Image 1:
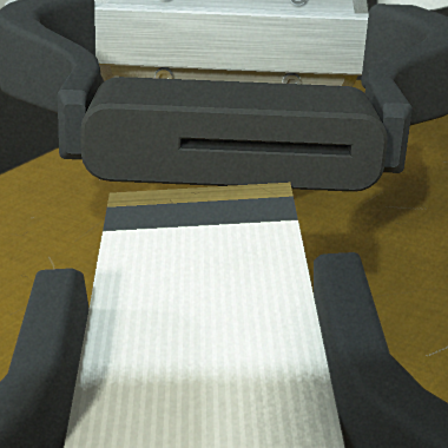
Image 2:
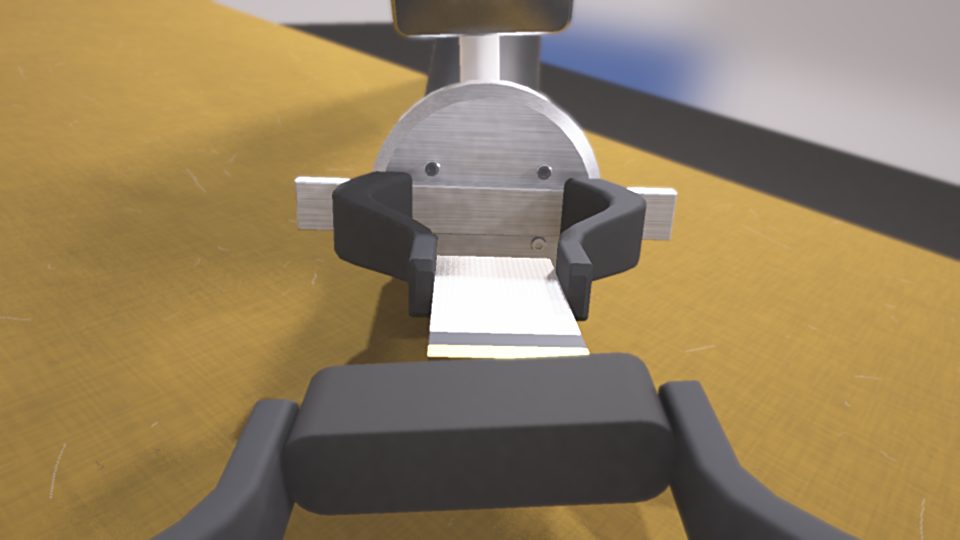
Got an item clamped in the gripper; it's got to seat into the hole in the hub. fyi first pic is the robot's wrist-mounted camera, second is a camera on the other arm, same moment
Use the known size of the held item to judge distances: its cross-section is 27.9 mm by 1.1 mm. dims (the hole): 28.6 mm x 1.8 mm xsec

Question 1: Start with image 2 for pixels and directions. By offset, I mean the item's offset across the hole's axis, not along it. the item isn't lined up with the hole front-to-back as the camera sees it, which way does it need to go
forward, toward the camera
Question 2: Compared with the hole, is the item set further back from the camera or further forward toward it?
Further back
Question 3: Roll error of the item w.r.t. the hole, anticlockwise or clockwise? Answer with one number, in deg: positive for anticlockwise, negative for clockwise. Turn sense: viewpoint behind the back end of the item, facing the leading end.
6
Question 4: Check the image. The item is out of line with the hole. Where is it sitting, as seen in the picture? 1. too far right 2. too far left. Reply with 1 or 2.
1
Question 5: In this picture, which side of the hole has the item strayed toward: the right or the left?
It has strayed toward the right.
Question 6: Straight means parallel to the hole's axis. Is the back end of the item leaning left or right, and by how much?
Left, 2°
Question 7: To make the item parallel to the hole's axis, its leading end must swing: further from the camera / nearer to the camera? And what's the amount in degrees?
further, 7°
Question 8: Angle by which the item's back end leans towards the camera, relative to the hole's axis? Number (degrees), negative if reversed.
-7
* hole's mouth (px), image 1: (265, 147)
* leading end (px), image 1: (199, 190)
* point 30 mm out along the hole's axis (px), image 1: (277, 232)
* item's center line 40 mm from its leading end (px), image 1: (201, 385)
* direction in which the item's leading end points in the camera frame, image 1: [-0.01, -0.46, 0.89]
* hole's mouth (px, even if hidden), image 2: (443, 392)
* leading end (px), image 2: (509, 360)
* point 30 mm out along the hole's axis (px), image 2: (450, 297)
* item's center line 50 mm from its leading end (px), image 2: (494, 264)
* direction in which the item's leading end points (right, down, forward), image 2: [0.03, 0.34, -0.94]
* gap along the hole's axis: 12 mm
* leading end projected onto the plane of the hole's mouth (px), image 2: (512, 404)
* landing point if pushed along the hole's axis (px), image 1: (201, 160)
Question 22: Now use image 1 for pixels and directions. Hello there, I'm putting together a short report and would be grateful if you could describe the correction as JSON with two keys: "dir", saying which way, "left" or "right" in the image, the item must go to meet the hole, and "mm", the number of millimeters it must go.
{"dir": "right", "mm": 11}
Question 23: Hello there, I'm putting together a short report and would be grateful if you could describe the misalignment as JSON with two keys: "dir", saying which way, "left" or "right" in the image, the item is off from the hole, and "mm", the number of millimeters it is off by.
{"dir": "left", "mm": 11}
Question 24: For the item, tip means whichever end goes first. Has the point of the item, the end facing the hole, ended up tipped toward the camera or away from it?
Toward the camera
